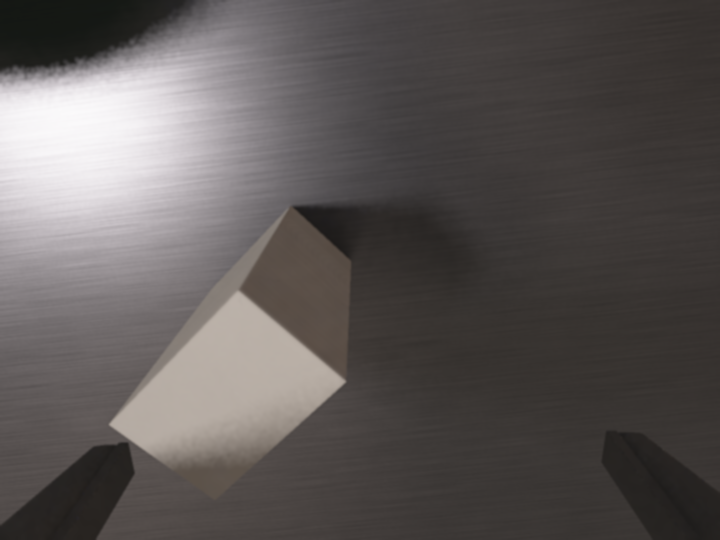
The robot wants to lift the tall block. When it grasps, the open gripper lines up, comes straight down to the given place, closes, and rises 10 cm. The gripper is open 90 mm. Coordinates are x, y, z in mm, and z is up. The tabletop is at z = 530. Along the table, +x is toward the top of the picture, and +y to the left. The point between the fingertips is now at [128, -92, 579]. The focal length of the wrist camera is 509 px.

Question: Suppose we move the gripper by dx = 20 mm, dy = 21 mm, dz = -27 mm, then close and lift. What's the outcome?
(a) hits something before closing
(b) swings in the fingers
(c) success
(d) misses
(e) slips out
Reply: c

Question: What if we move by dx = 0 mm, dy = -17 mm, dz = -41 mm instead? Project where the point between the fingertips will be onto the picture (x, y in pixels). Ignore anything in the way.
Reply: [426, 349]
